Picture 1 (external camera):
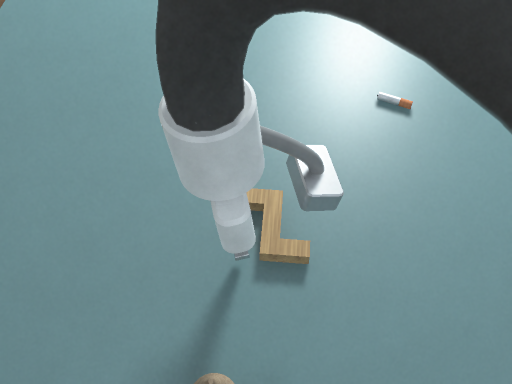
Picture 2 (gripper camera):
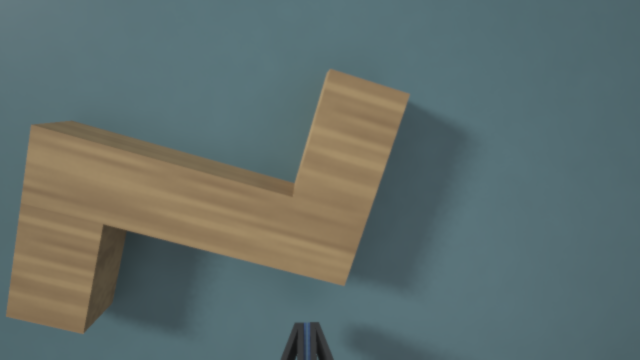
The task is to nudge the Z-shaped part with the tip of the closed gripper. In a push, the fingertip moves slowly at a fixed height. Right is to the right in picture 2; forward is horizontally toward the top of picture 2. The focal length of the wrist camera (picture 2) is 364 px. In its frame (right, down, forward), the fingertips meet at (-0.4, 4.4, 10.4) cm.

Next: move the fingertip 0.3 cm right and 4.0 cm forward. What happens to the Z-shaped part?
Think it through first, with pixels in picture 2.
The push goes from (306, 333) to (318, 198).
In picture 2, it goes mostly up.
The center of mass is at (206, 202). Projected to the push's height, it's at (203, 205).
The push's line passes right of the center of mass.
Pushing up, right of the center of mass, turns it counterclockwise.
Answer: It slides, and turns counterclockwise by about 20° (seen from above).
